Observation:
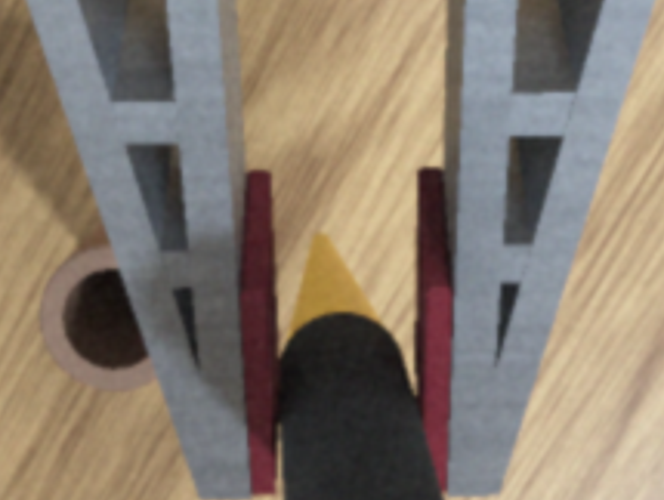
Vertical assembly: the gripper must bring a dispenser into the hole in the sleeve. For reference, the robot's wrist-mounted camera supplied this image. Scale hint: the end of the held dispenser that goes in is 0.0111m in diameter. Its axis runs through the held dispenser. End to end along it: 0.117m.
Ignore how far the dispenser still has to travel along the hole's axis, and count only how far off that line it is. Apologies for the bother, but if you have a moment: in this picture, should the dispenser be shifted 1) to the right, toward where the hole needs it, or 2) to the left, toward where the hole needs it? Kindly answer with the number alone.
2

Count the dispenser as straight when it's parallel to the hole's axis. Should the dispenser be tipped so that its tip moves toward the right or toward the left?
Its tip should move toward the right.

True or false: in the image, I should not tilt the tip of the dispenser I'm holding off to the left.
True

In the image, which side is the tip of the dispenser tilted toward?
Left

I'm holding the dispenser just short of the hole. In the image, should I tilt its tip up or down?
Down

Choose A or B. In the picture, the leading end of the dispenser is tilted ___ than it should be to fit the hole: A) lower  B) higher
B

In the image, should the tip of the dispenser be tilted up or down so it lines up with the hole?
down

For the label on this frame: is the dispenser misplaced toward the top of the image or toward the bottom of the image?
Top

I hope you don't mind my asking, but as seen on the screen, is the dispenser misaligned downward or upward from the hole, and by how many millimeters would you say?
Upward, 10 mm

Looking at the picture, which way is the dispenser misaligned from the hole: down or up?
Up
